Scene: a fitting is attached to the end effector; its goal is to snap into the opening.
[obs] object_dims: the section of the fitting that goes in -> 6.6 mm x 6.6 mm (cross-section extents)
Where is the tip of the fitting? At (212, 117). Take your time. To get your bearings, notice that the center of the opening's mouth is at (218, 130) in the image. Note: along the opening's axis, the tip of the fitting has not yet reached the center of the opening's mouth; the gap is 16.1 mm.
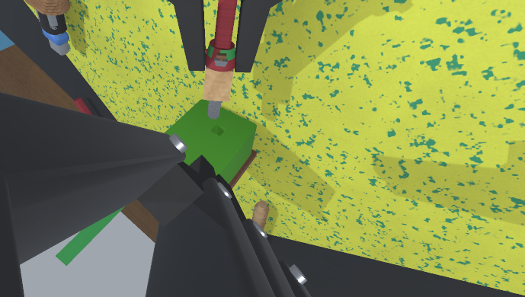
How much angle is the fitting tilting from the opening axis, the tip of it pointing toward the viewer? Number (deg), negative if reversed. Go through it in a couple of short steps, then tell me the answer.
Tip at (212, 117)
50 mm back along its center line: (223, 30)
If it were straight, that would be at (215, 36)
The difference has a component of 7.0 px away from the viewer
At about 1.15 px/mm, that's 7.0 / 1.15 = 6.1 mm
Its tail end leans asin(6.1 / 50) = 7° that way, so its tip points toward the viewer
Answer: 7
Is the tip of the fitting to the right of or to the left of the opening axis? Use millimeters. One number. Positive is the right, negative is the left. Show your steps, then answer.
Tip at (212, 117), opening at (218, 130)
Gap along the axis ≈ 16.1 mm
Pushed straight in, it lands at (212, 135)
Its miss has a component of 5.8 px to the left
Scale that way ≈ 1.59 px/mm
Offset = 5.8 / 1.59 = 3.6 mm
Answer: -3.6
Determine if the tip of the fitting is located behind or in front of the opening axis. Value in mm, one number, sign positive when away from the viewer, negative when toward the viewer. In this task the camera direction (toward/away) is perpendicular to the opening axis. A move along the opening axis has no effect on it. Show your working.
Tip at (212, 117), opening at (218, 130)
Gap along the axis ≈ 16.1 mm
Pushed straight in, it lands at (212, 135)
Its miss has a component of 5.7 px toward the viewer
Scale that way ≈ 1.19 px/mm
Offset = 5.7 / 1.19 = 4.8 mm
Answer: -4.8
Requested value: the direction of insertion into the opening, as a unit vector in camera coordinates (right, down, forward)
[-0.04, 0.64, 0.77]
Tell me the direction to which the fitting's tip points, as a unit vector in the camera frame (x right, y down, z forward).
[-0.11, 0.73, 0.68]
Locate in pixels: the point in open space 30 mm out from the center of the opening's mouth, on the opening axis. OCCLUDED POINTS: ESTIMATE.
(220, 93)
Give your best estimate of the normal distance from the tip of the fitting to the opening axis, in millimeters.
6.0
